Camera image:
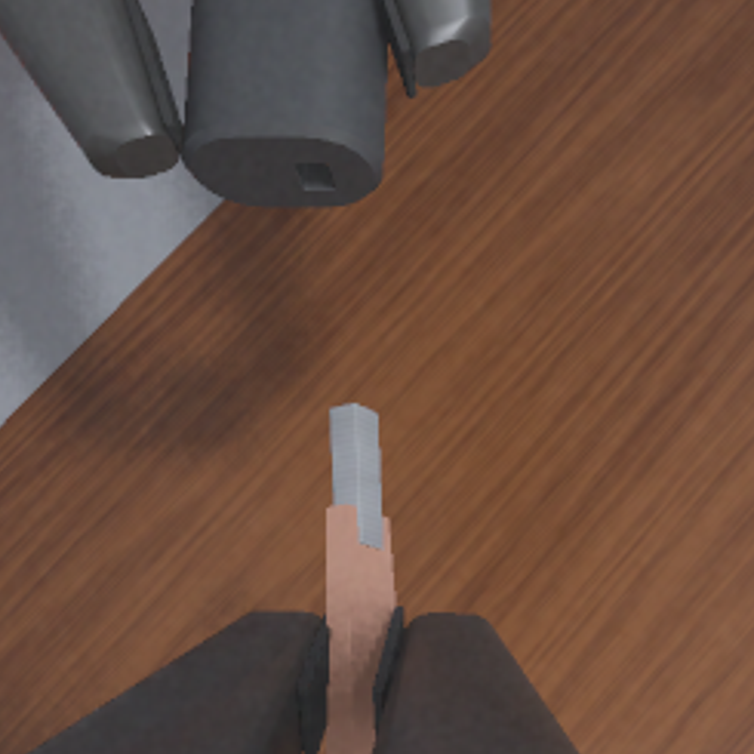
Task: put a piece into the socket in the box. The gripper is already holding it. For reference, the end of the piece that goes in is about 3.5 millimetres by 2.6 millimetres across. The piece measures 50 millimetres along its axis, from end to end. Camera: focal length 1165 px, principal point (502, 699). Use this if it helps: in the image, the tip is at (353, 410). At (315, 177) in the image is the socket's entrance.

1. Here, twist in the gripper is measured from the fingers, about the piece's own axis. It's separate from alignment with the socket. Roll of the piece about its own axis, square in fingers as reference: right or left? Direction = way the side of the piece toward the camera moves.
left

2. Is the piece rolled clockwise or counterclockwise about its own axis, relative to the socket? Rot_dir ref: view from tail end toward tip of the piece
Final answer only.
counterclockwise

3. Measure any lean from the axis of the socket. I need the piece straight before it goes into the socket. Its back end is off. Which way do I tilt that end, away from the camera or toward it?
Toward the camera.

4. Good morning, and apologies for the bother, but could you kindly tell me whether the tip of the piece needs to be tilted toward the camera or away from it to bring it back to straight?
Away

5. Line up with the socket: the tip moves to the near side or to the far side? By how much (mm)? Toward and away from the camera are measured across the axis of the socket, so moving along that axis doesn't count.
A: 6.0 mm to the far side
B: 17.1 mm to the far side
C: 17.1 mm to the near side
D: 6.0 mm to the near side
A

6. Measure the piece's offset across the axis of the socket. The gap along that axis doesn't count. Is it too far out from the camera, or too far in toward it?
Too far in toward the camera, 6.0 mm.

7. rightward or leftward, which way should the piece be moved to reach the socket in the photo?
leftward

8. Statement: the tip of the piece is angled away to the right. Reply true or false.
false

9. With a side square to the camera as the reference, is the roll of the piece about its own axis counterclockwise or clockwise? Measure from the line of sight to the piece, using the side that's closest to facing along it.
counterclockwise

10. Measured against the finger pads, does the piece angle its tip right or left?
left
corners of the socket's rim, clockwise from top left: (295, 164), (327, 164), (334, 189), (303, 189)
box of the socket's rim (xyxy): [295, 164, 334, 189]
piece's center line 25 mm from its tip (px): (366, 709)
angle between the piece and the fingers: 57°
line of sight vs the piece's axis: 72°
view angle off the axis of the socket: 58°
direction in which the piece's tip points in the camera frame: [-0.05, -1.00, 0.07]
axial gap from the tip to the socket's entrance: 24.3 mm
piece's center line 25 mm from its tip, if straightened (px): (341, 707)
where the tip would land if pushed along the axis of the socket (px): (365, 142)
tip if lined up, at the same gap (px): (303, 432)
